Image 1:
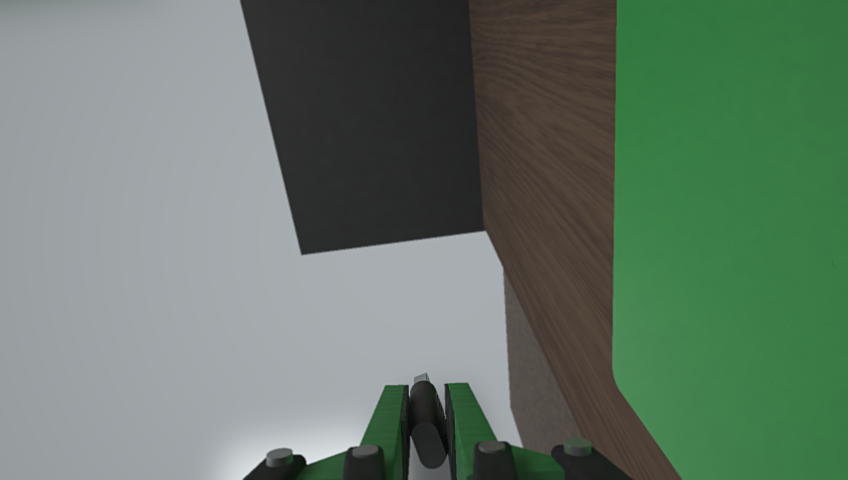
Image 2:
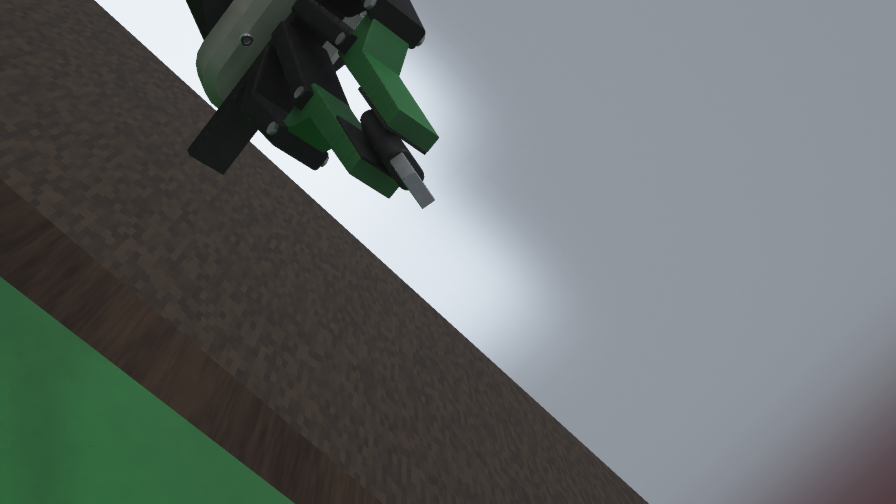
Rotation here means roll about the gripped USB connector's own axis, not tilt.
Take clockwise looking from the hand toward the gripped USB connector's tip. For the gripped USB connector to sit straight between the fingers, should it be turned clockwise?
yes
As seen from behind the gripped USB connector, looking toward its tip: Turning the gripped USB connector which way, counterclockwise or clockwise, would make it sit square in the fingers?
clockwise
